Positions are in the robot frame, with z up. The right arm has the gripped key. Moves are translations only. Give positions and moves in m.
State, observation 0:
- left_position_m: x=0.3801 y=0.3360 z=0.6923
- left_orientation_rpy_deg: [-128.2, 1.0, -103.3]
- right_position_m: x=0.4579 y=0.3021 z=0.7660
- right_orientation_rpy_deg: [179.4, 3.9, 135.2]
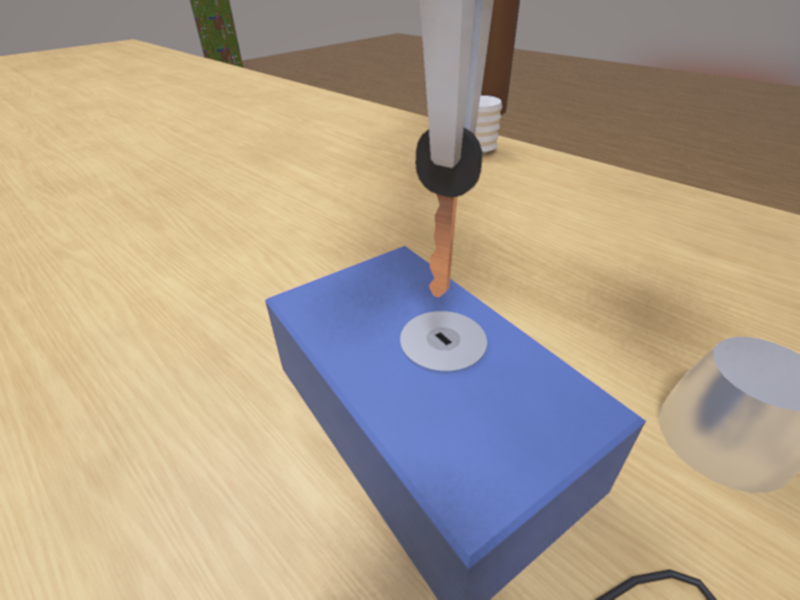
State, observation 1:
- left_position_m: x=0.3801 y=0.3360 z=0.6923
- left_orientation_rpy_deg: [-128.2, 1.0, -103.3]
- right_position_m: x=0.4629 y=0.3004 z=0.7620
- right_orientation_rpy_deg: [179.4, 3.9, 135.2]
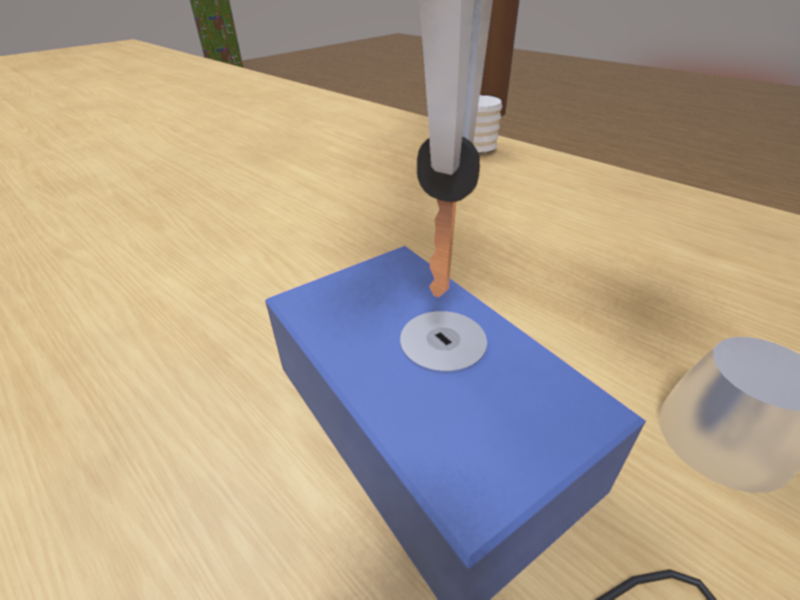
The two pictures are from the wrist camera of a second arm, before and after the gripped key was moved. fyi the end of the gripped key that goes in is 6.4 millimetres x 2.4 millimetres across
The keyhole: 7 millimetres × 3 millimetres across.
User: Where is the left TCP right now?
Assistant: x=0.3801 y=0.3360 z=0.6923
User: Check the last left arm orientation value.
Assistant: [-128.2, 1.0, -103.3]
